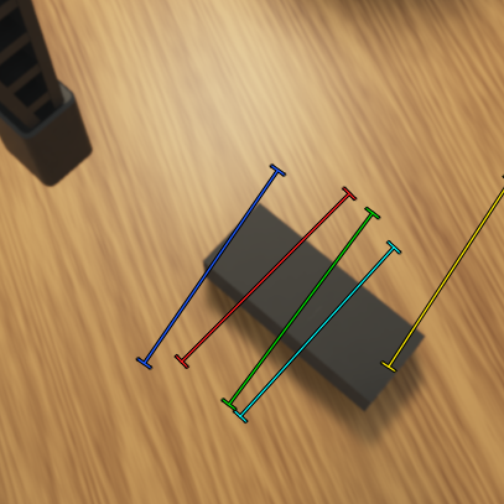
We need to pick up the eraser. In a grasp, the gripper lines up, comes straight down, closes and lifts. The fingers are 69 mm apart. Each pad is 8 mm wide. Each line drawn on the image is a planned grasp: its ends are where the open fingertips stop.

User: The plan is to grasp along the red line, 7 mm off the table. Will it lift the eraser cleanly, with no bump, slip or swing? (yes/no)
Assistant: yes
